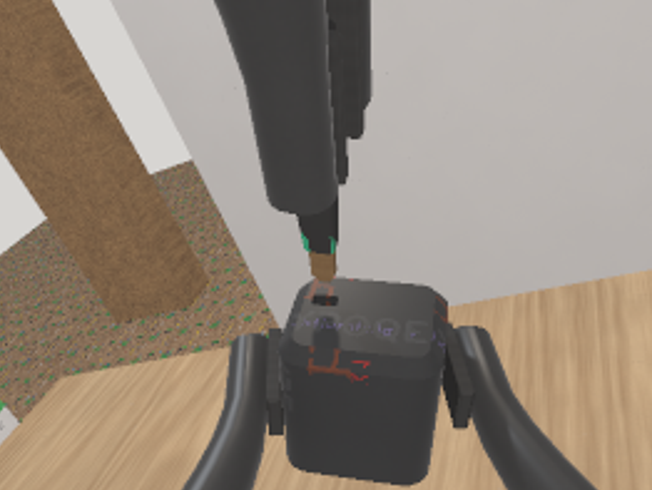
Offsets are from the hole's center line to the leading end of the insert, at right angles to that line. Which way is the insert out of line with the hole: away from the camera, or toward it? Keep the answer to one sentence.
It is out of line away from the camera.

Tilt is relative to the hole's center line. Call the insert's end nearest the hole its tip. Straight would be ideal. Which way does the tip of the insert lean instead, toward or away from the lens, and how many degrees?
Away from the lens, 16°

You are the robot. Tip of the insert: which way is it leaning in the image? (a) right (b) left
a
